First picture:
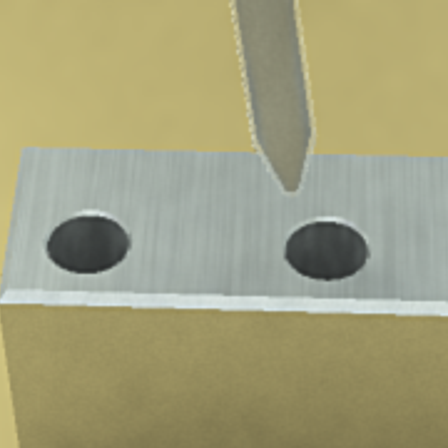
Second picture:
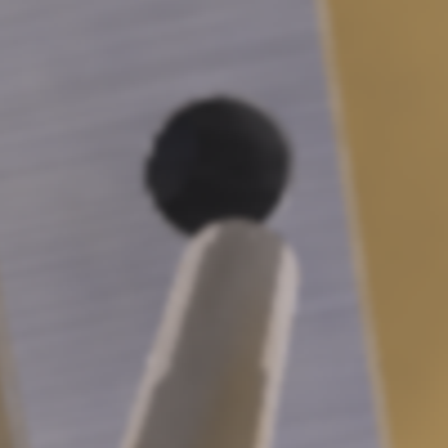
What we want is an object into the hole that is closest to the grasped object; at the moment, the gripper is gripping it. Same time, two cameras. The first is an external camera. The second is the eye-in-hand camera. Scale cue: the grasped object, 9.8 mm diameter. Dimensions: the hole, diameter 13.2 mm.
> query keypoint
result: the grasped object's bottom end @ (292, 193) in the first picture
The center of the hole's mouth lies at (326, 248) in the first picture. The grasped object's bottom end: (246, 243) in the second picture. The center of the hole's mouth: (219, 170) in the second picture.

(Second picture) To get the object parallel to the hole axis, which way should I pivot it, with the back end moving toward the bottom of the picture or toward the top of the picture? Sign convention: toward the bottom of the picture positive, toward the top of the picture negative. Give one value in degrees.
-13
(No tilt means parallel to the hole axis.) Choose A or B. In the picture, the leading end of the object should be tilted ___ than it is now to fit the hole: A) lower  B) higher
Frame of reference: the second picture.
A
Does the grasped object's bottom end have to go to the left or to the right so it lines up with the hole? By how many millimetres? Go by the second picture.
Left, 0.3 mm
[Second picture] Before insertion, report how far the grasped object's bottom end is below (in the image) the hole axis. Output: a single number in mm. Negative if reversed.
5.7
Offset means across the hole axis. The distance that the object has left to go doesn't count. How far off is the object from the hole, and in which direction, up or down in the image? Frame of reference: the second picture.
5.7 mm down
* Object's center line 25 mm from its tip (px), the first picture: (269, 36)
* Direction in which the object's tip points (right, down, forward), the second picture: [0.24, -0.42, 0.88]
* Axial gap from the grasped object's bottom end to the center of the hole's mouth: 10.6 mm
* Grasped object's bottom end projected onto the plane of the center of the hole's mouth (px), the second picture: (220, 233)
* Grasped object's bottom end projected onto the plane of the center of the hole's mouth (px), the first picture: (290, 243)
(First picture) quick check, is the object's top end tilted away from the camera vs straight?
yes
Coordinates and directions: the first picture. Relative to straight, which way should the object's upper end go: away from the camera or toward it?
Its upper end should go toward the camera.
